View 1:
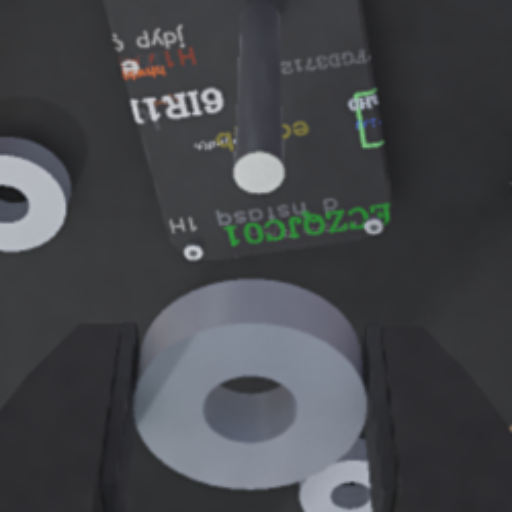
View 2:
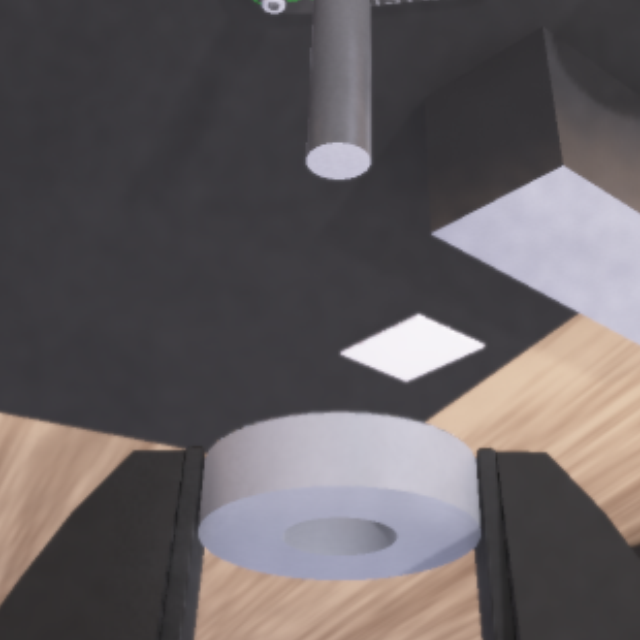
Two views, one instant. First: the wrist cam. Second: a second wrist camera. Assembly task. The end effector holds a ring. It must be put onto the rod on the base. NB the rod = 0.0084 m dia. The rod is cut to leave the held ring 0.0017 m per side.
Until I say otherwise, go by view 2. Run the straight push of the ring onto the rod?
Yes. It's lined up and straight, so guide it straight on.
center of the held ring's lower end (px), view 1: [251, 361]
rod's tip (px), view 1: [259, 173]
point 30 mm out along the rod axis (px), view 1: [258, 318]
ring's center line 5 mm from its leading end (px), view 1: [250, 395]
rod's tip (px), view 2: [338, 161]
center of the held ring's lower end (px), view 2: [340, 465]
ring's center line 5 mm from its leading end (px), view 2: [340, 516]
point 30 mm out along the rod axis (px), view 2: [333, 390]
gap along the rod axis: 38 mm
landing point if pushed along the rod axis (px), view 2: [345, 164]
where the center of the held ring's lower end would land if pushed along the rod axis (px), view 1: [253, 169]
